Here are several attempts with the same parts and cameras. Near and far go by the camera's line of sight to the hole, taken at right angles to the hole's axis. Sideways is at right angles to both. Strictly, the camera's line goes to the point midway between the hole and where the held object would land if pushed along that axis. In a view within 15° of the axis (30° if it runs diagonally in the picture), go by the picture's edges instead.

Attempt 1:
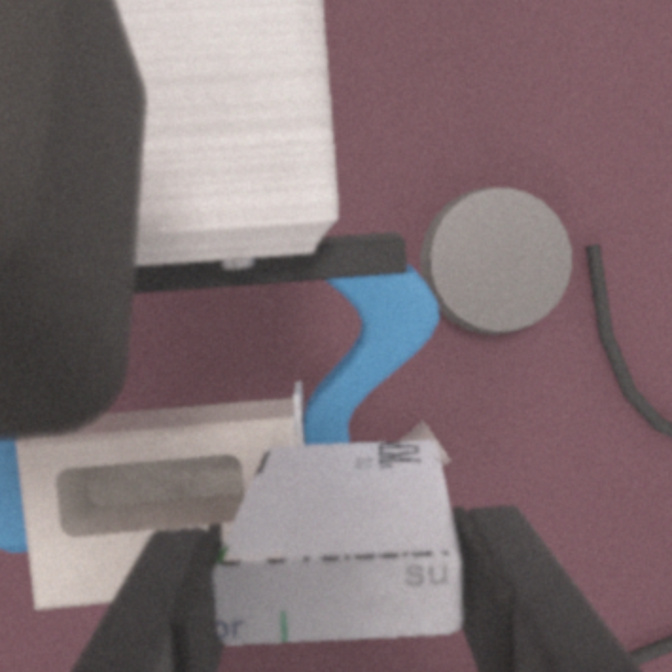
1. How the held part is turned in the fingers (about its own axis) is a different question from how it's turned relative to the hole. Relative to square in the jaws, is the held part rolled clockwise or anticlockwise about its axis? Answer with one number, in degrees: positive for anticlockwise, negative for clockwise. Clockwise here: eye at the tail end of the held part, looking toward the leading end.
0
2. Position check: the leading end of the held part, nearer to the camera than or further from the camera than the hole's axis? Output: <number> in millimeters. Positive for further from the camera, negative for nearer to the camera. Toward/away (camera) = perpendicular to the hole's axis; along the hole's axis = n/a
-14
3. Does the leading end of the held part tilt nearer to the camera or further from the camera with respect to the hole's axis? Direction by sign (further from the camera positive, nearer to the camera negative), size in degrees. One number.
-3
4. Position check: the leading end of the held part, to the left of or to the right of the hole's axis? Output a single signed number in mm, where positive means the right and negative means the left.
+30
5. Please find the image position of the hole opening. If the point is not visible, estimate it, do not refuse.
(151, 495)
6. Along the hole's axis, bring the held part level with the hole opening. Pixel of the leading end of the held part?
(351, 470)

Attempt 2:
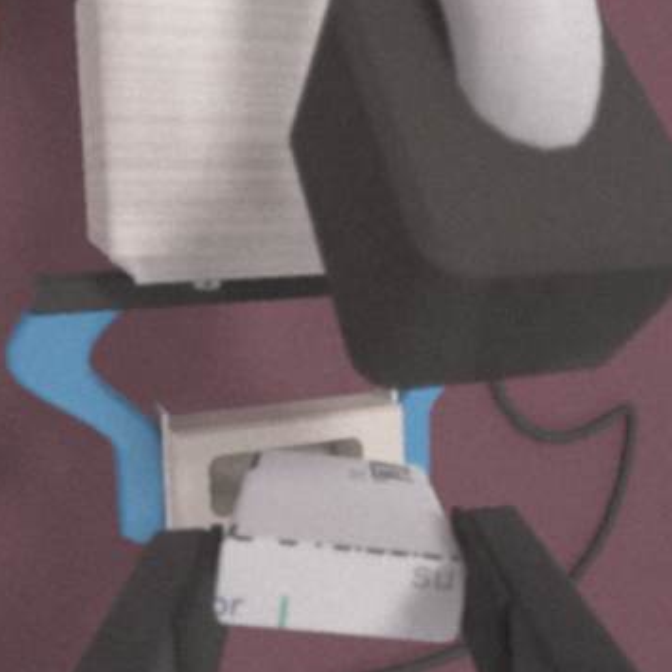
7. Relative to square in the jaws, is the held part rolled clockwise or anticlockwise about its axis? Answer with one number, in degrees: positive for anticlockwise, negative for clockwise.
-10
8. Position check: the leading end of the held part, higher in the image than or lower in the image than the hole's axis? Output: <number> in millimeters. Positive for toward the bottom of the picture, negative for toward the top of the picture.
-3
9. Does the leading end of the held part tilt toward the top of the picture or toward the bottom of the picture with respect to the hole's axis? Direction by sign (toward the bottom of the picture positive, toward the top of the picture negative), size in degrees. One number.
-1
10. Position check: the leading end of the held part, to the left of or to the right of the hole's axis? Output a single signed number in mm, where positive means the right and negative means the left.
+1
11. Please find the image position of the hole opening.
(289, 476)
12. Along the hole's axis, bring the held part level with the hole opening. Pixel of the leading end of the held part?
(296, 458)

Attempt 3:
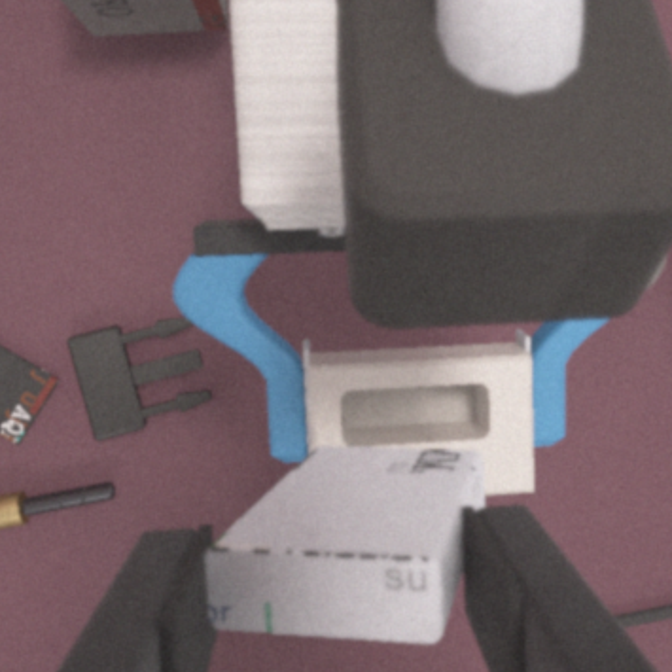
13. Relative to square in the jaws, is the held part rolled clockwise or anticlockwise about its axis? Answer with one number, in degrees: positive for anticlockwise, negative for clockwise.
0
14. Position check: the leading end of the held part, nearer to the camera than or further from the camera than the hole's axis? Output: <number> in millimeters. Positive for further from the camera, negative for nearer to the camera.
+1
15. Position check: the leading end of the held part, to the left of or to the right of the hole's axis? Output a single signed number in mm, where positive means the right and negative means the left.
-7
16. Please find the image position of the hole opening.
(416, 415)
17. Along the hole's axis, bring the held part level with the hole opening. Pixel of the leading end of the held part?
(383, 430)

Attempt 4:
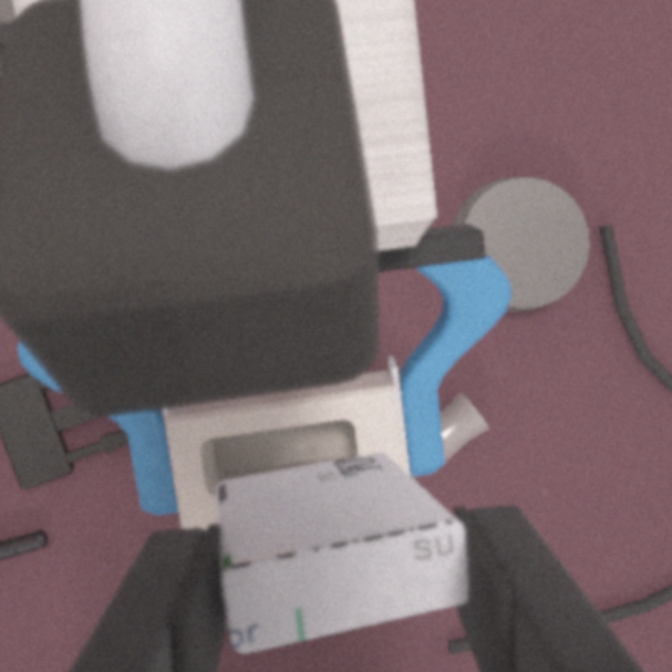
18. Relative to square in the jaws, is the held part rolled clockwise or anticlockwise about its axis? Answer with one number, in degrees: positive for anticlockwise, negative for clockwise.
+5
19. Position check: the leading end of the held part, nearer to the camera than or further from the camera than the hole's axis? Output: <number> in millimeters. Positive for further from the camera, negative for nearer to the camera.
-1
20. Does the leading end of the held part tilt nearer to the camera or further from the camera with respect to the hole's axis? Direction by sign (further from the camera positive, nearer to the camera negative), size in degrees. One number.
+5
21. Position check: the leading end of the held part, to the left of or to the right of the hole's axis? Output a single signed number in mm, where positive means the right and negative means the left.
+5
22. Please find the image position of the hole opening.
(280, 457)
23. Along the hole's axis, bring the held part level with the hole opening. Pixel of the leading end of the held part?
(308, 452)

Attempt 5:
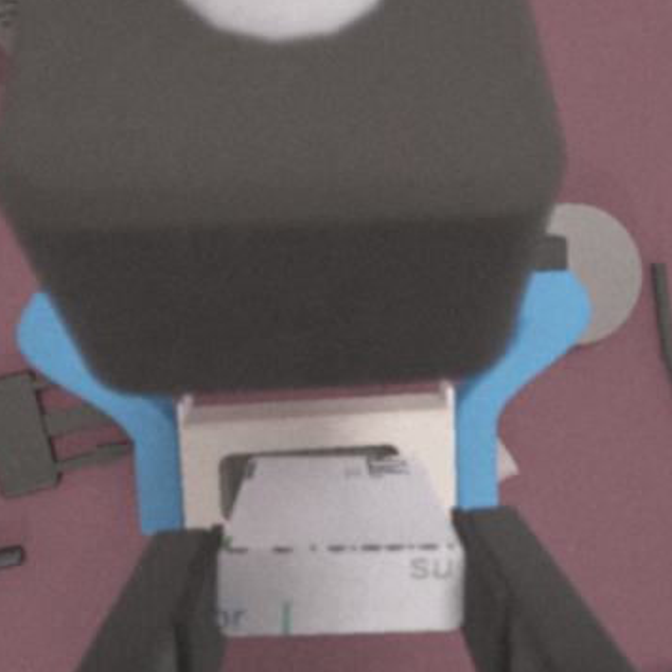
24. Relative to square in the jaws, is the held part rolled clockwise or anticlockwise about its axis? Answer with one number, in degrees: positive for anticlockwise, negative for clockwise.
-3
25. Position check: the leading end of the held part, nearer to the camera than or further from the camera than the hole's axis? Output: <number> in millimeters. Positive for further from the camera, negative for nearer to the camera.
+1
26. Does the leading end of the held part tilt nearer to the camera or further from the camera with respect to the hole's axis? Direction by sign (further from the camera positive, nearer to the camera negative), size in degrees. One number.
0
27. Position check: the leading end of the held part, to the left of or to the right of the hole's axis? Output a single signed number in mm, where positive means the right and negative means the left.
+4
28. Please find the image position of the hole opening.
(311, 483)
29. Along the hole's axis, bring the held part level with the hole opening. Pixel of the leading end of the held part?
(335, 486)

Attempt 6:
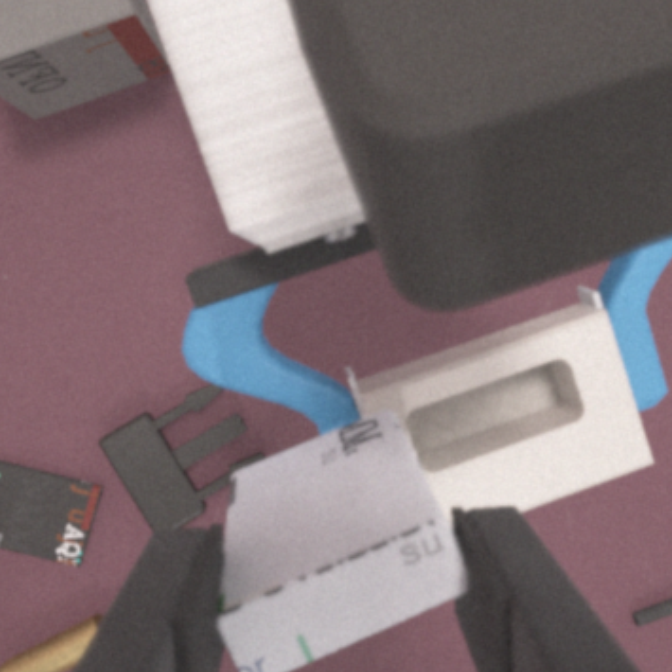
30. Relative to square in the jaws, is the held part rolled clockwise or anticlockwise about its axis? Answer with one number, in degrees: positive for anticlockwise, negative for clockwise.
+19
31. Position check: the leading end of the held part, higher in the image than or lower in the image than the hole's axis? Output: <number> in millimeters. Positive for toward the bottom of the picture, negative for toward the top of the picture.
+7
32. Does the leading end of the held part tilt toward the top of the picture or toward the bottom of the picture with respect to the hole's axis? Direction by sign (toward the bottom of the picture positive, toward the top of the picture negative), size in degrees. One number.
-7
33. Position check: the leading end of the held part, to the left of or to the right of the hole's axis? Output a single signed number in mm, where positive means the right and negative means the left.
-30
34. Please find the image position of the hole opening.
(496, 415)
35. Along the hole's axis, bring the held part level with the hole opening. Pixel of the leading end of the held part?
(322, 463)

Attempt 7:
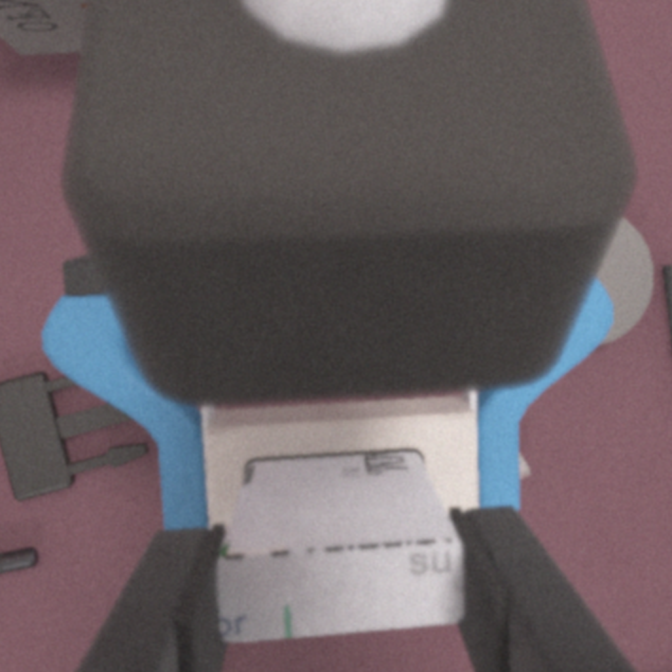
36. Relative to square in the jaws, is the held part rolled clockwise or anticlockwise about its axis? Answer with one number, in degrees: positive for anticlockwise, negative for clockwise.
0
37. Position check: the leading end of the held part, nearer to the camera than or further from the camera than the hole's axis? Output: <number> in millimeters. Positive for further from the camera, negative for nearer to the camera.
0
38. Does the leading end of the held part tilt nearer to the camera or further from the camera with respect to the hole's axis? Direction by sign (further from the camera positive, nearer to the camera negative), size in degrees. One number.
0
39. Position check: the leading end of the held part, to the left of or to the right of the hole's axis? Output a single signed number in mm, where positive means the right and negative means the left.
0
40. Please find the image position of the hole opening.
(335, 486)
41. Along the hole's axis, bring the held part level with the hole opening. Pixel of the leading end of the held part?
(335, 486)

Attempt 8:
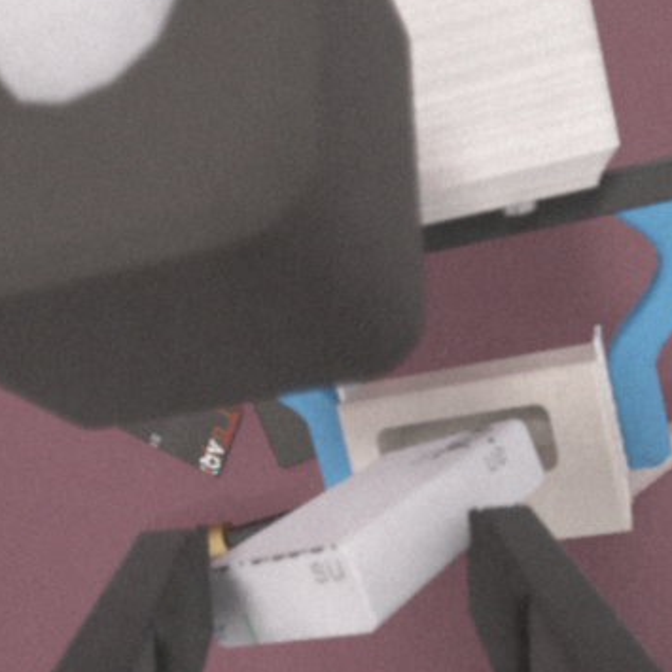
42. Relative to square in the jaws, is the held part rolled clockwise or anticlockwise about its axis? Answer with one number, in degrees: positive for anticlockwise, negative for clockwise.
+25
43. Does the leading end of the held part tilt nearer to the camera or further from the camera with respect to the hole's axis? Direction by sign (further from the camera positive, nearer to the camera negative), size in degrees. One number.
-14
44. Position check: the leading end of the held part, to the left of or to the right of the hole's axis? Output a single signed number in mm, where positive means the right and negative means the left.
+1
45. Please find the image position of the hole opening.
(465, 449)
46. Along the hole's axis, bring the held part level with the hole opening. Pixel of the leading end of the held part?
(468, 451)
